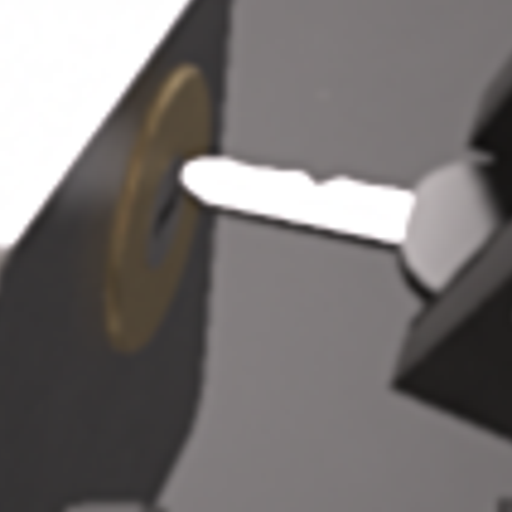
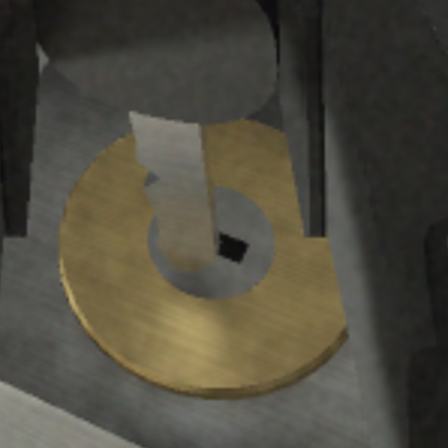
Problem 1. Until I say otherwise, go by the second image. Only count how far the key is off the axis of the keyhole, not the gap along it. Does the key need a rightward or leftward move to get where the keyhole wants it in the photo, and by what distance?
Rightward, 2 mm

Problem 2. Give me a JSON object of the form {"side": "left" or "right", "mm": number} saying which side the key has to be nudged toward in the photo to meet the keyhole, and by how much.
{"side": "right", "mm": 2}

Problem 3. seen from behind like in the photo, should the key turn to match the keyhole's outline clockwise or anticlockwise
clockwise

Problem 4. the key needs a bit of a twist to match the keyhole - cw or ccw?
cw

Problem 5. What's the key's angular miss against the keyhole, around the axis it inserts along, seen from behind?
8 degrees counterclockwise

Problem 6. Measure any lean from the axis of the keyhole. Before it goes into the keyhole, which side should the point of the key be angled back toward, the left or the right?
It should be angled back toward the left.

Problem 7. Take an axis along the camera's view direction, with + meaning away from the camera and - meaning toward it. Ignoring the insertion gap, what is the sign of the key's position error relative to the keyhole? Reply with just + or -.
-

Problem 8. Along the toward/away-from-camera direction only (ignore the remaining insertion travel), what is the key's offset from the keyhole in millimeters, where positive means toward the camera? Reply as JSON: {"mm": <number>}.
{"mm": 4}

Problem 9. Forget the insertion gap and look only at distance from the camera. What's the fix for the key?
Move it away from the camera.
